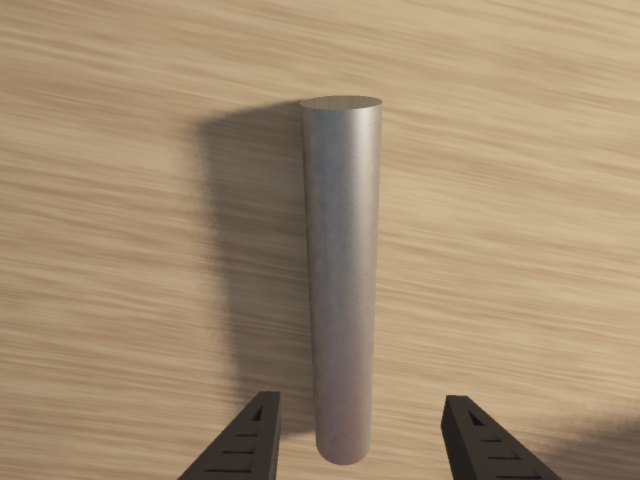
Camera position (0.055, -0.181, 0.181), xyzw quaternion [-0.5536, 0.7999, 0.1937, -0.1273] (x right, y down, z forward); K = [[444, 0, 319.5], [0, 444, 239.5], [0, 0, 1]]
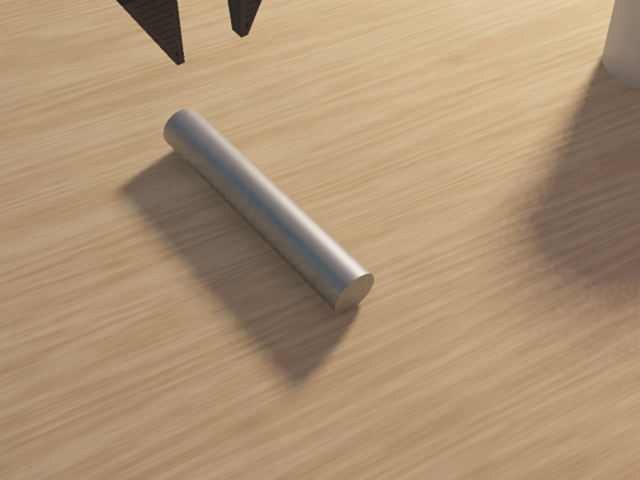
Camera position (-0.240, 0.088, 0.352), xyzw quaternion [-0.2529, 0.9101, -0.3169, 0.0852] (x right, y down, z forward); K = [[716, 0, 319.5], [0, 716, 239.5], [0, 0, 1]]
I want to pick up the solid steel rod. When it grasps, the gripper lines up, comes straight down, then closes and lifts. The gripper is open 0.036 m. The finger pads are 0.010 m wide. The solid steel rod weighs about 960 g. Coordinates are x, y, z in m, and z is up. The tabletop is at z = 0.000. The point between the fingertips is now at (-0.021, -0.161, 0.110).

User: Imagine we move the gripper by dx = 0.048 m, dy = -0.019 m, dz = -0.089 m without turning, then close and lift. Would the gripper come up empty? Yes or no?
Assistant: Yes

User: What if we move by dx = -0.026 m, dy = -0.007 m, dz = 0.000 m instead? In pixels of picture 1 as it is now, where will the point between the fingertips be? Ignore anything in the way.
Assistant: (423, 474)

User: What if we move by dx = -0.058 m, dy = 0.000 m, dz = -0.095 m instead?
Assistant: (386, 332)

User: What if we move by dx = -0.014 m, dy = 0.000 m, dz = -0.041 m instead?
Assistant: (366, 336)

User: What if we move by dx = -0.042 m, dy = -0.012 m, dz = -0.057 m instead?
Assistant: (416, 356)

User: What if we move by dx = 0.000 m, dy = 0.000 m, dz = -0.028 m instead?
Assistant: (354, 329)
